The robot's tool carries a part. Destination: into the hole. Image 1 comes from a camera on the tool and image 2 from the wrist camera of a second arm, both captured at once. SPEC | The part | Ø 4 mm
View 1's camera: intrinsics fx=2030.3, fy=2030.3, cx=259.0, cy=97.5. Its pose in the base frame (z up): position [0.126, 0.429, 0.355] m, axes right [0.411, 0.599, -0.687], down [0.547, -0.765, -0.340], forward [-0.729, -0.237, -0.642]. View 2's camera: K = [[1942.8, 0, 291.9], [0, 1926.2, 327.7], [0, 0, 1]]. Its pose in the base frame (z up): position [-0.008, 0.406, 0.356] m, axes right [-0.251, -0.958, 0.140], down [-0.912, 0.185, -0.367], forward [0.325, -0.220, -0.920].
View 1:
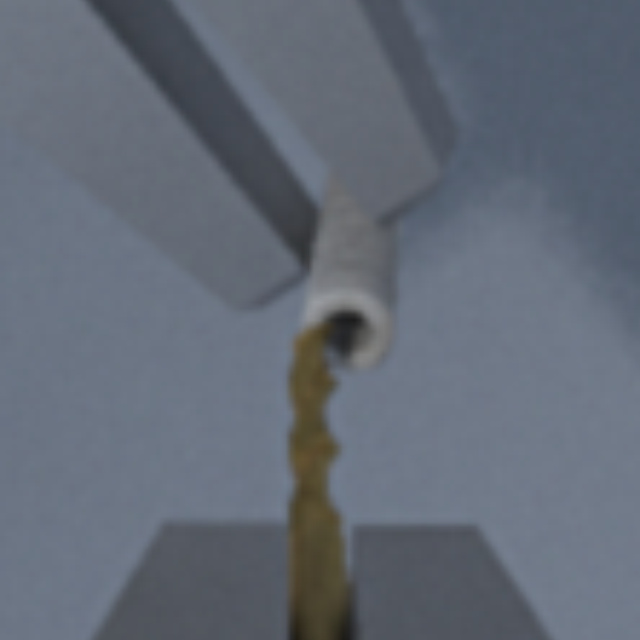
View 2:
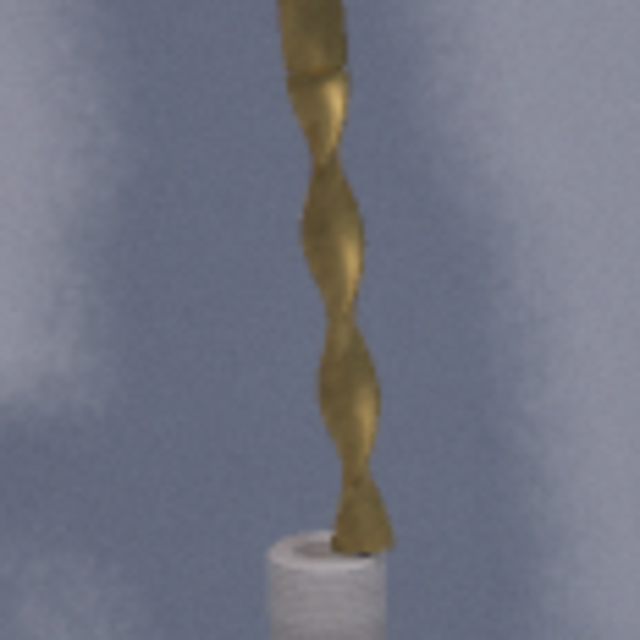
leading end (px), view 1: (312, 336)
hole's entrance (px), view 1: (347, 334)
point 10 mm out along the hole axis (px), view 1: (339, 397)
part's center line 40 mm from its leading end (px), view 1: (318, 625)
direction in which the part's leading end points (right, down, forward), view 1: [0.02, -0.34, 0.94]
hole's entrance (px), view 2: (327, 547)
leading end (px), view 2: (363, 549)
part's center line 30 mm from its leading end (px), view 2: (317, 76)
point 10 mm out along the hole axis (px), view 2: (325, 396)
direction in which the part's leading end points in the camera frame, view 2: [0.10, 0.98, 0.16]
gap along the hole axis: 0.3 mm
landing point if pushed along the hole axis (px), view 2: (363, 554)
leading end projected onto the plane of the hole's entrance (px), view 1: (313, 334)

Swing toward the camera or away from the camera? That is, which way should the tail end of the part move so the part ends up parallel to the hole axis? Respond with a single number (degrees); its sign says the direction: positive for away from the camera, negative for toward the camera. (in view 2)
-1

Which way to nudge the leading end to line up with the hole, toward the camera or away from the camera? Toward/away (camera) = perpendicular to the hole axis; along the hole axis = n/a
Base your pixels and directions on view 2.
away

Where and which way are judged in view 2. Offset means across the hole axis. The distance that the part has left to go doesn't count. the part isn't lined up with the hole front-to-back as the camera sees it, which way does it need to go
back, away from the camera

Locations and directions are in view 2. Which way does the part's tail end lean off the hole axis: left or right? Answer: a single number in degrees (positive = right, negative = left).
-5

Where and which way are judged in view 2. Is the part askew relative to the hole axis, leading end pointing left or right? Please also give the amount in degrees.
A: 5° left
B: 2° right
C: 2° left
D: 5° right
D
